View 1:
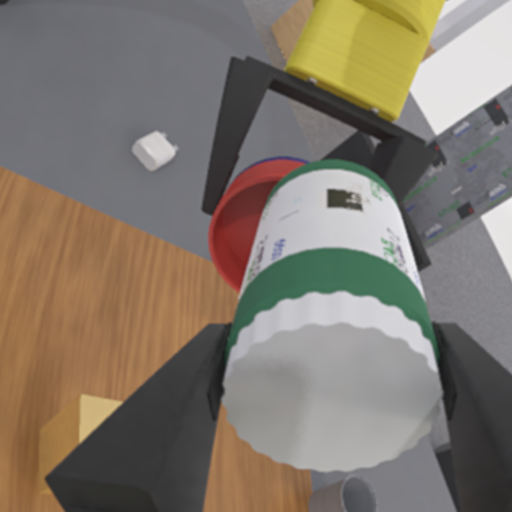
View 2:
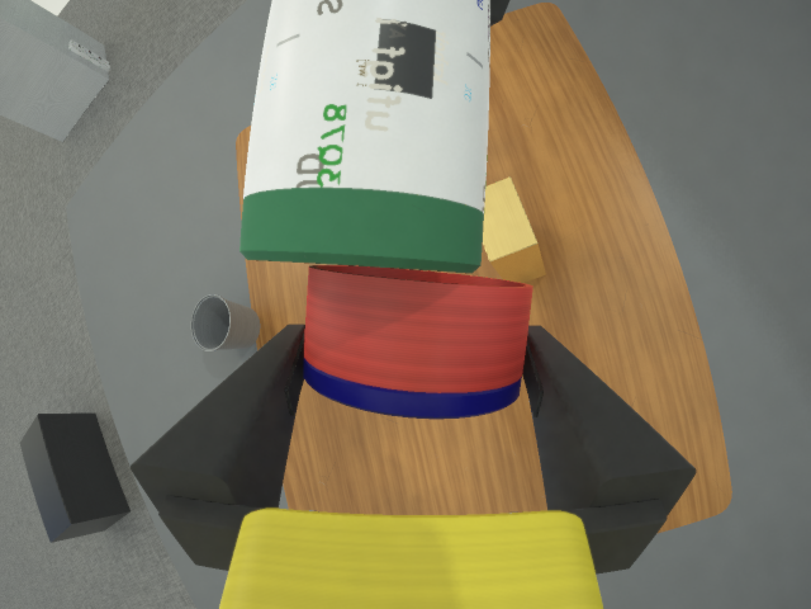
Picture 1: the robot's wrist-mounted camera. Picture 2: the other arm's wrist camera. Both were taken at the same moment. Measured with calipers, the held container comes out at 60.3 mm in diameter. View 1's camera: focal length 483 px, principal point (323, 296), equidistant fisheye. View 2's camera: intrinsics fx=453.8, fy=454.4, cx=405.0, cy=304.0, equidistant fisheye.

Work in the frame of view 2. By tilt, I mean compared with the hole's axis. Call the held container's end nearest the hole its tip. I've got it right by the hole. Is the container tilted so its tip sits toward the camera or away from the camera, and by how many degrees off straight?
Tip toward the camera, 2°

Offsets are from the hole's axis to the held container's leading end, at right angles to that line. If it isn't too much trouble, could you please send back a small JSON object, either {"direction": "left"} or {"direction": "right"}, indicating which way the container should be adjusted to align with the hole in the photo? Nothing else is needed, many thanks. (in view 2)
{"direction": "right"}

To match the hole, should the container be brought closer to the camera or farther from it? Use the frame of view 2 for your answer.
Farther

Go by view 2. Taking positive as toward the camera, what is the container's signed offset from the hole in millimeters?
+20.8 mm

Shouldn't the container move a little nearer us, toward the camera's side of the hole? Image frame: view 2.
No
